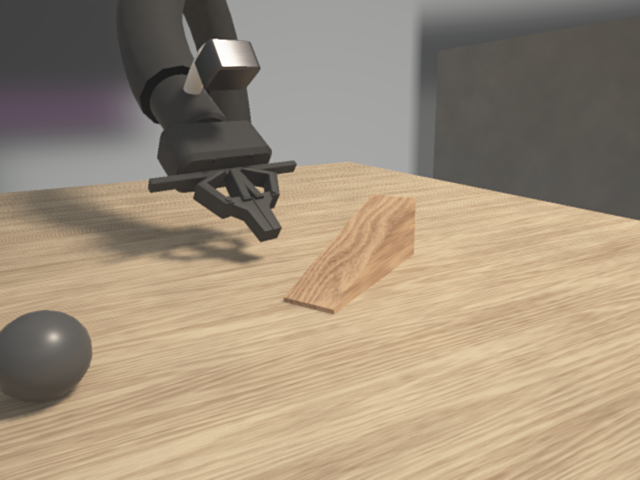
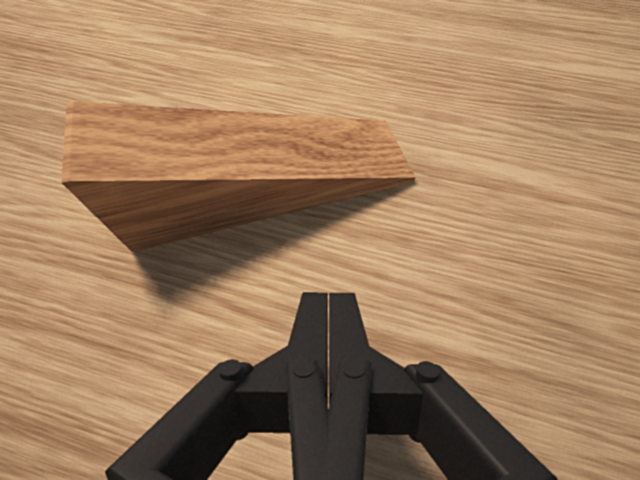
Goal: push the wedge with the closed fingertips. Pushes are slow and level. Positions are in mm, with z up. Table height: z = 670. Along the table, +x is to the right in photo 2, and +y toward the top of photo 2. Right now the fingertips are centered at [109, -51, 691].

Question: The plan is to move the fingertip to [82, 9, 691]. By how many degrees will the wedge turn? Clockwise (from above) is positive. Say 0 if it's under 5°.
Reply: -17

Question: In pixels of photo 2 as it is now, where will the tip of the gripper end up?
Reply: [254, 155]

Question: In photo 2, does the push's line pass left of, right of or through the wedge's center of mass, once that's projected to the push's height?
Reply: Right of it

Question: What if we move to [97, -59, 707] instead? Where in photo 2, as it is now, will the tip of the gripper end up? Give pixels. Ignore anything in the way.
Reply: [279, 319]

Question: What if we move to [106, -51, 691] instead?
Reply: [316, 309]

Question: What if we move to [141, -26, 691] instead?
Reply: [425, 237]
